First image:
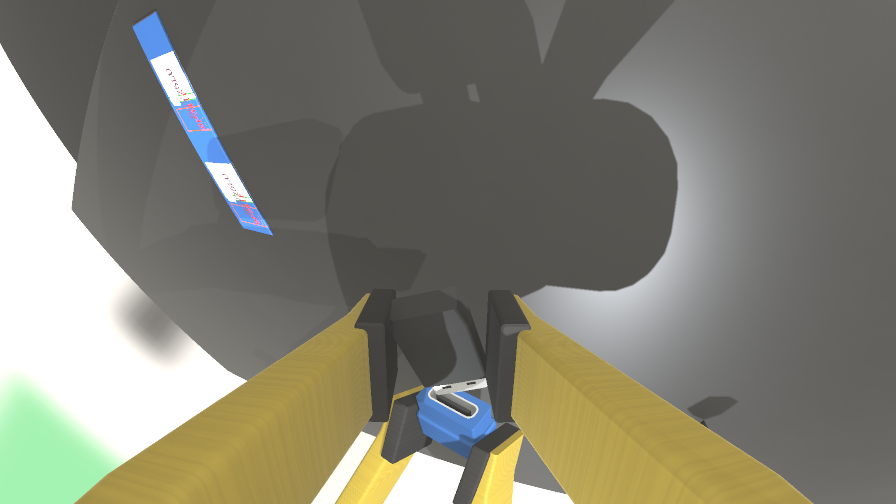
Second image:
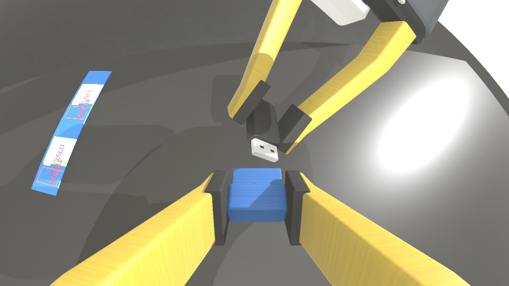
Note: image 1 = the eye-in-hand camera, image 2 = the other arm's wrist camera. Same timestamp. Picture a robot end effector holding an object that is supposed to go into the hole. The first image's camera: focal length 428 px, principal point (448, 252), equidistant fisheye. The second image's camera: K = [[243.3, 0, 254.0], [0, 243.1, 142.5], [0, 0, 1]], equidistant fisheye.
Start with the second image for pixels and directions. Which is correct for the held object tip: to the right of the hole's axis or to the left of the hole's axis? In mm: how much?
Right, 5 mm

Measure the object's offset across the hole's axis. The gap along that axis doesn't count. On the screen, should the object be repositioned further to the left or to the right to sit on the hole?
It should be repositioned further to the left.

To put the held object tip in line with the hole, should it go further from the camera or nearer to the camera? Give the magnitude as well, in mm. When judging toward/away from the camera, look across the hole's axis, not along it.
Nearer, 1 mm
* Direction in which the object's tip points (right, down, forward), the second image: [0.05, 0.82, -0.56]
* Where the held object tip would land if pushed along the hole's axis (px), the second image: (266, 175)
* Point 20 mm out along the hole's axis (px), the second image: (256, 146)
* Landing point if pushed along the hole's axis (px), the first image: (465, 407)
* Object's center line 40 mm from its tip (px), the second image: (260, 104)
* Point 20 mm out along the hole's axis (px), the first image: (445, 365)
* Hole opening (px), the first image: (452, 401)

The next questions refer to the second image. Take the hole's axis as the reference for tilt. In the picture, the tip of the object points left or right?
right

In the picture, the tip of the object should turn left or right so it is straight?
left
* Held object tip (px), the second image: (265, 157)

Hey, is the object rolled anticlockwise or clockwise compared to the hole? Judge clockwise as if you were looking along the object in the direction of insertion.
Anticlockwise

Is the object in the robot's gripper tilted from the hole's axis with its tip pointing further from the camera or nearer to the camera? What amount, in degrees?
Further, 10°
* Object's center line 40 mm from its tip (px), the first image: (424, 306)
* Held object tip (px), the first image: (461, 386)
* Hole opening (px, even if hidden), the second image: (256, 174)

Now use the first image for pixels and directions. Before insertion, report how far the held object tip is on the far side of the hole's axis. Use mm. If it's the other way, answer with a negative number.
-3

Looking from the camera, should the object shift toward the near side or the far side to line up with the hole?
Far side
